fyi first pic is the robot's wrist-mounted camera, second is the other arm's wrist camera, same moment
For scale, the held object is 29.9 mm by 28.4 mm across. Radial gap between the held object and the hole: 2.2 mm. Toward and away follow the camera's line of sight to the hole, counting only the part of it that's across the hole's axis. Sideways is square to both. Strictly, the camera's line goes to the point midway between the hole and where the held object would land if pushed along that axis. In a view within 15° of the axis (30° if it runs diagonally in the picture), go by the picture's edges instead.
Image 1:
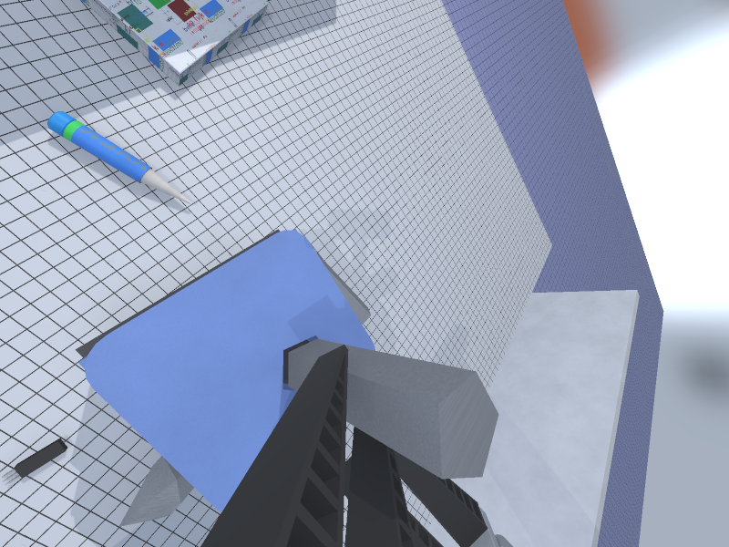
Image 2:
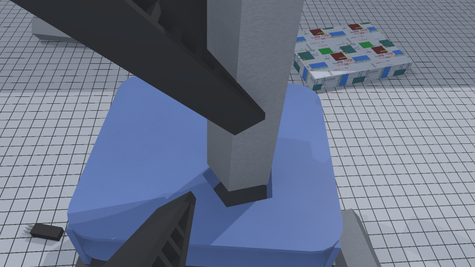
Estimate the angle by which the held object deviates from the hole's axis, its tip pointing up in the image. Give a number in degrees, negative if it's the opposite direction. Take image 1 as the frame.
-0.4
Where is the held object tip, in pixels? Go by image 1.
(309, 365)
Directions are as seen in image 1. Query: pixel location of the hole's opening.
(307, 365)
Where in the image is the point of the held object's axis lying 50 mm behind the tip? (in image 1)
(359, 385)
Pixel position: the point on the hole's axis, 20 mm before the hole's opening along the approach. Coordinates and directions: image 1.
(323, 372)
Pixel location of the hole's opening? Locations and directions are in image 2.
(240, 176)
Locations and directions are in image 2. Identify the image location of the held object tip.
(240, 165)
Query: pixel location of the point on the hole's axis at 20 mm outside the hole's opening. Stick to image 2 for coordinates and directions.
(243, 148)
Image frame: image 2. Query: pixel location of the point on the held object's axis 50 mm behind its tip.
(249, 80)
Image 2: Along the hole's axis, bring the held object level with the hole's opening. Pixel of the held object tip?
(240, 173)
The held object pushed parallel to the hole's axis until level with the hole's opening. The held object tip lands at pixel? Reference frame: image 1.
(305, 364)
